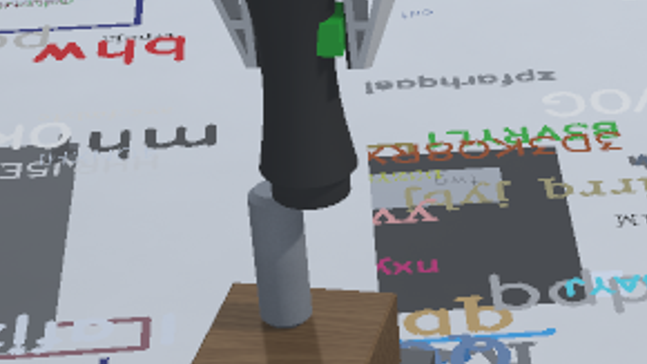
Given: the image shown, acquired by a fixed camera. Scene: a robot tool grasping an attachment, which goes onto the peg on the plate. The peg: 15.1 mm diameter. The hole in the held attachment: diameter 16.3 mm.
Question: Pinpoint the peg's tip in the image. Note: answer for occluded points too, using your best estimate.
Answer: (273, 188)
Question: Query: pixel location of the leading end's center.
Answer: (311, 191)
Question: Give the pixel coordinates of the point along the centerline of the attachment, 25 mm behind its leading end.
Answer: (302, 108)
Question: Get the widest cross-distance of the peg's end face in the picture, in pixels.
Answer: 40
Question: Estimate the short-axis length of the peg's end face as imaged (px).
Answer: 19
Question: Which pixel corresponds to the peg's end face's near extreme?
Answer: (274, 197)
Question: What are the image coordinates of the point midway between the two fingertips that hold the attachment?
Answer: (308, 67)
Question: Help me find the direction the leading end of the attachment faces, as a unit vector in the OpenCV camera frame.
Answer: [0.03, 0.78, 0.63]
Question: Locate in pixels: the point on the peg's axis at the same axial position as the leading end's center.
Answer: (273, 184)
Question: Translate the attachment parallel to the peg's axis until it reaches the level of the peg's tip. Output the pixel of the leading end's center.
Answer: (311, 195)
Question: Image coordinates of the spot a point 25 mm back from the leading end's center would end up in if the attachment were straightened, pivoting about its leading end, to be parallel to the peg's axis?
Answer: (303, 108)
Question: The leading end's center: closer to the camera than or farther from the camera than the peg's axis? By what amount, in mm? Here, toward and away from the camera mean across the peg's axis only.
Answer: 6.0 mm closer
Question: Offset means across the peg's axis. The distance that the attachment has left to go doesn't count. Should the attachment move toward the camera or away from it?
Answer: away
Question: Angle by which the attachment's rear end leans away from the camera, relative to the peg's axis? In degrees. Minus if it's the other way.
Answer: 0
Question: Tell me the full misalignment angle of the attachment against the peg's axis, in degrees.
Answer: 1
